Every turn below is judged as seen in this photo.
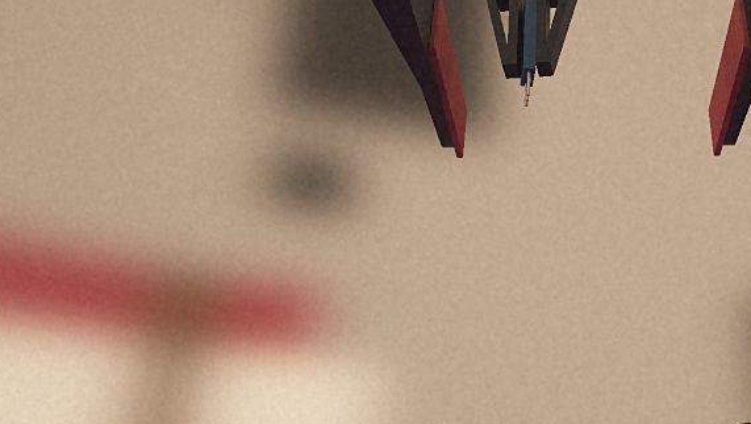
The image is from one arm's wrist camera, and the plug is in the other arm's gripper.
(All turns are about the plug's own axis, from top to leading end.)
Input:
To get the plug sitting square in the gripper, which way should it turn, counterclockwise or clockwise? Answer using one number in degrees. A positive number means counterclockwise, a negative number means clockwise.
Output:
16
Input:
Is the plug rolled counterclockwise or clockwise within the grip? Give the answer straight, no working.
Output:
clockwise
